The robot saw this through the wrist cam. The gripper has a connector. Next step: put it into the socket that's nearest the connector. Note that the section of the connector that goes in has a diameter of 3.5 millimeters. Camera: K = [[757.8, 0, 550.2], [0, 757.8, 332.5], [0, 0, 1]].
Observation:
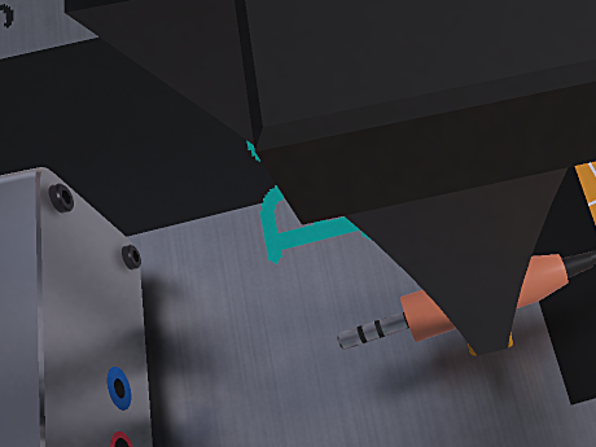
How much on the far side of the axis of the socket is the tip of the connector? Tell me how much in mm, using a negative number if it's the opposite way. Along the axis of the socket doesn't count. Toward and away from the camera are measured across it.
+1.0
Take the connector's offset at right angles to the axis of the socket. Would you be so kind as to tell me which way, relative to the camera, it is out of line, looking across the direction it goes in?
Away from the camera
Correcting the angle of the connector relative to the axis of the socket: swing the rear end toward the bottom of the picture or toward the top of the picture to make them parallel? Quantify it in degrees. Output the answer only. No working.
Down, 5 degrees
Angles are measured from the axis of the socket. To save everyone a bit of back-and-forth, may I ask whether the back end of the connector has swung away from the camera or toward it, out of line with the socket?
Away
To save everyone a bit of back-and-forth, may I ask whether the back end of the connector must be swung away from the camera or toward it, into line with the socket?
Toward
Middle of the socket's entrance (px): (119, 388)
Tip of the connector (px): (339, 342)
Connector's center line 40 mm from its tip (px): (532, 278)
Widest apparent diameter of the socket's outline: 21 px
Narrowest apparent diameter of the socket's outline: 10 px
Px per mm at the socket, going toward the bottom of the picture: 5.3
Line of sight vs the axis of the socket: 65 degrees
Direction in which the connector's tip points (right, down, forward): [-0.94, 0.32, -0.11]
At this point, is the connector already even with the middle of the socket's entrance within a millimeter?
No
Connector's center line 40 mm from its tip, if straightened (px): (538, 296)
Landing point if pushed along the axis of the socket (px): (122, 391)
